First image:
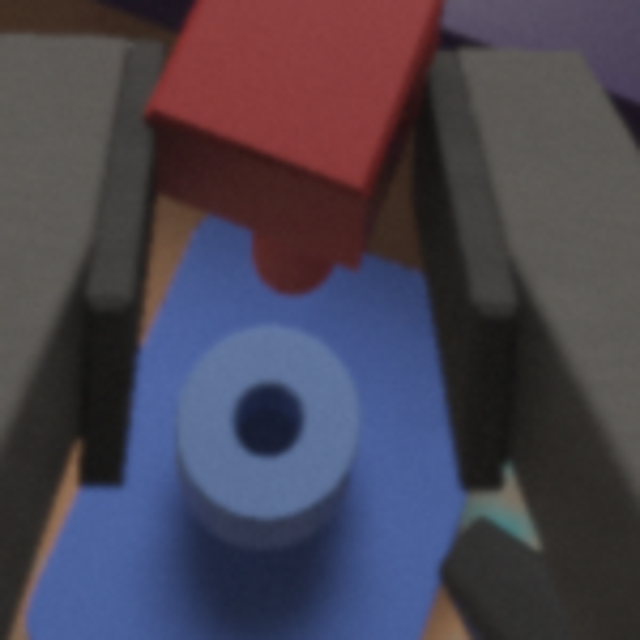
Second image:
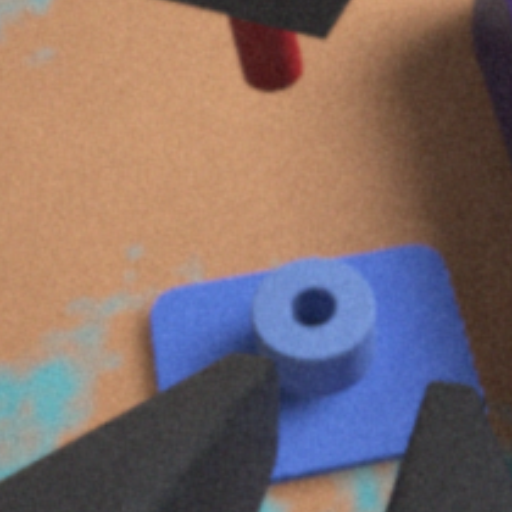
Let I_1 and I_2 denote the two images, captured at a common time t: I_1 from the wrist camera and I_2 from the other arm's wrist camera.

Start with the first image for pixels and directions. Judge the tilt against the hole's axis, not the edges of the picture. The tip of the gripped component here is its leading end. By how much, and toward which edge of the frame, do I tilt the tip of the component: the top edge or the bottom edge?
2° toward the bottom edge
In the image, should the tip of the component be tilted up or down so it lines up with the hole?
down
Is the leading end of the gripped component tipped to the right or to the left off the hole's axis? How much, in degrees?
1 degree right
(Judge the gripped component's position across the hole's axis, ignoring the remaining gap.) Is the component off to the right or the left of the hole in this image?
The right
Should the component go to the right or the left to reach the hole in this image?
The left
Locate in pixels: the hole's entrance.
[268, 420]
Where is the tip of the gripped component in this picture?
[294, 253]
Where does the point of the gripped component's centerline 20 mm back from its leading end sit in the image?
[296, 161]
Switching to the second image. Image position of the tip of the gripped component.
[272, 69]
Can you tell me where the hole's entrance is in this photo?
[312, 306]
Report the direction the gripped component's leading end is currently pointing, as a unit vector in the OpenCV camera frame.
[0.03, 0.49, 0.87]
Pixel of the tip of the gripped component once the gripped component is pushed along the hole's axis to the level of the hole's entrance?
[312, 313]
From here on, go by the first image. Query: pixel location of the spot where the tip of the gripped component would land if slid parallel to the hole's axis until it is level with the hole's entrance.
[278, 426]
